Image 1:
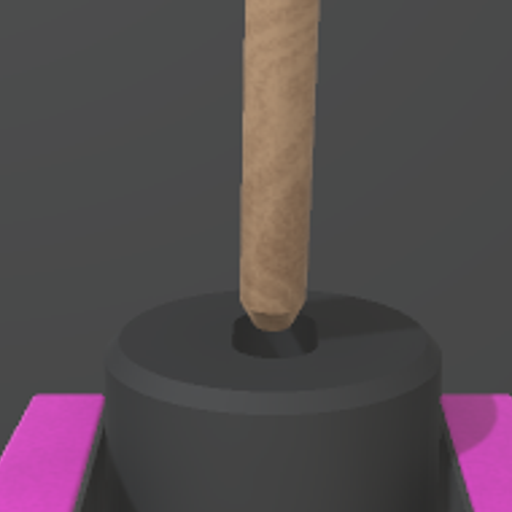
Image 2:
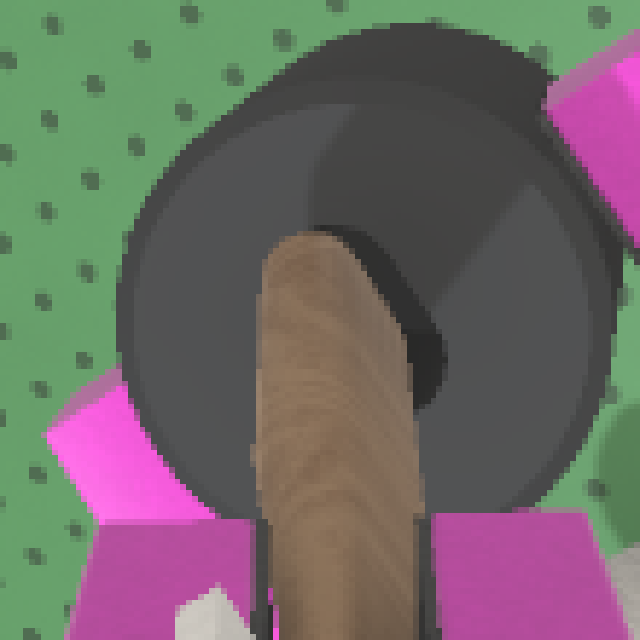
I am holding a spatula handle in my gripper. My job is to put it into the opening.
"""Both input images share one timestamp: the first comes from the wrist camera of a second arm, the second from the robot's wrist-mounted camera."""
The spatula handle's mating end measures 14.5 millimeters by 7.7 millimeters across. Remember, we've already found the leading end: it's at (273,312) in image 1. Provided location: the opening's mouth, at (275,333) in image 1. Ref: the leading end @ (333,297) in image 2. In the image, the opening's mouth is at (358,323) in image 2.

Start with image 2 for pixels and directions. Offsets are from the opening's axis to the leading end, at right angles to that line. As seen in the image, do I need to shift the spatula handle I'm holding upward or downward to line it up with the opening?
downward
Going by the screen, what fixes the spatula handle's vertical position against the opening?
Bring it lower
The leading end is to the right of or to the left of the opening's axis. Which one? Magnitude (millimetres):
left, 1.8 mm
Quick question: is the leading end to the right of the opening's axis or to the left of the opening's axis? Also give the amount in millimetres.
left, 1.8 mm
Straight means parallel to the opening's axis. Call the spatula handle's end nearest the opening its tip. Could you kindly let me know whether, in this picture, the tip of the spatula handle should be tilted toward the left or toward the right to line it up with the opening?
The tip should be tilted toward the right.
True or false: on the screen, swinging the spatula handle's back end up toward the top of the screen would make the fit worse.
False
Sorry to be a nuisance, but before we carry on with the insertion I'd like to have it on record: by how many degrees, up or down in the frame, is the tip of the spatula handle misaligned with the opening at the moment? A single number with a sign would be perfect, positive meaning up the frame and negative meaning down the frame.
+9°
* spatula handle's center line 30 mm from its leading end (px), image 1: (280,77)
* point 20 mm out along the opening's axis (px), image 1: (275,168)
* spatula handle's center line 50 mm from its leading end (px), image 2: (343,574)
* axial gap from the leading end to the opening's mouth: 1.6 mm
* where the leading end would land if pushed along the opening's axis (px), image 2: (336,294)
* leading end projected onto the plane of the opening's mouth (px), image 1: (273,325)
